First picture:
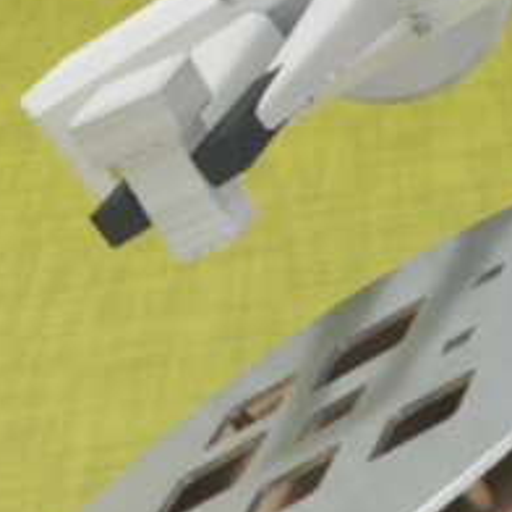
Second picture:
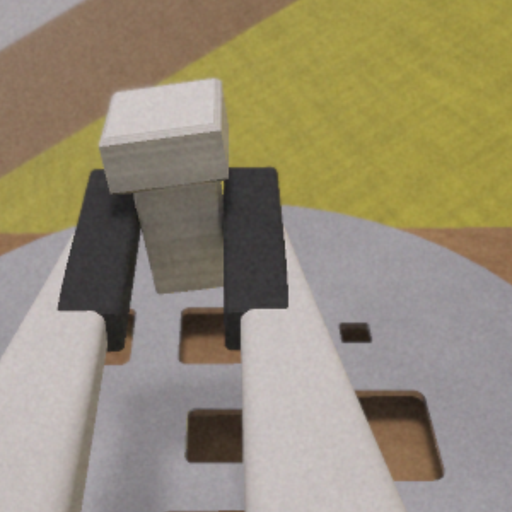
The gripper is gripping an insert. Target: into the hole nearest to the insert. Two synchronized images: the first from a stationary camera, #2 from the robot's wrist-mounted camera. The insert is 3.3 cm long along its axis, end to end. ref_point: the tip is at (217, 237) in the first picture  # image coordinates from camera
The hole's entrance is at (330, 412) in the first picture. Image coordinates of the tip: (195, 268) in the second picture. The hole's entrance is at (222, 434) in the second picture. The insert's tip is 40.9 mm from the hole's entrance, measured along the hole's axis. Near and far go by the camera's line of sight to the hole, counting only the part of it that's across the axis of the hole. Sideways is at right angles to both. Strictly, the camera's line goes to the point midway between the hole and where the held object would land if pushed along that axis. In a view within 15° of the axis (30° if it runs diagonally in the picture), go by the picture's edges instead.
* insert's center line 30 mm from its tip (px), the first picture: (134, 99)
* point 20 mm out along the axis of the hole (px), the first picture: (268, 331)
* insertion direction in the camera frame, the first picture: [0.52, 0.78, 0.35]
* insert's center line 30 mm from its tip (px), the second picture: (165, 121)
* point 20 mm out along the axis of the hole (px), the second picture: (220, 360)
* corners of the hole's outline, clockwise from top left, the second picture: (188, 409), (256, 408), (258, 461), (185, 462)
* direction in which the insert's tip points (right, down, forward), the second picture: [0.15, 0.86, 0.49]
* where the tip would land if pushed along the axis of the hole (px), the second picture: (201, 429)
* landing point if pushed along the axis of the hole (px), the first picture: (345, 406)
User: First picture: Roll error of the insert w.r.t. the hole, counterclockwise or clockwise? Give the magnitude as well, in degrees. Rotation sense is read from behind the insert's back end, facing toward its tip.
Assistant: 0°
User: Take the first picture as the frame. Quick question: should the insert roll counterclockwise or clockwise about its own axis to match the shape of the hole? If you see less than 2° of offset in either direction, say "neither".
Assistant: neither
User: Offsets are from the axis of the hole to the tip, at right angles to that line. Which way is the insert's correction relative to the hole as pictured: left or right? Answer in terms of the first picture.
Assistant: Left
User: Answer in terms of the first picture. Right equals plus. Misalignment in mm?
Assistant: 3 mm
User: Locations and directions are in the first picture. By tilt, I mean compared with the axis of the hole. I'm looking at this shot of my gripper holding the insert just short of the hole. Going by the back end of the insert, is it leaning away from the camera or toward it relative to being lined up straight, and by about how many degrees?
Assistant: Toward the camera, 5°
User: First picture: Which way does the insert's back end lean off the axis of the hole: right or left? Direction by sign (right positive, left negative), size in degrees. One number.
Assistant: 6
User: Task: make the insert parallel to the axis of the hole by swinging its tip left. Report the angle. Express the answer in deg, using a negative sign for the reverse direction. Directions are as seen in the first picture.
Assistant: -6
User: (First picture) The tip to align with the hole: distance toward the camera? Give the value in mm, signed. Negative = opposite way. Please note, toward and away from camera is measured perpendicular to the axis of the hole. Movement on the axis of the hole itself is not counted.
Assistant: -3
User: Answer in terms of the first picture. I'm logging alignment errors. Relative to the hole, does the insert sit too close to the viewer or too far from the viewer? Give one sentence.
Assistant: It sits too close to the viewer.
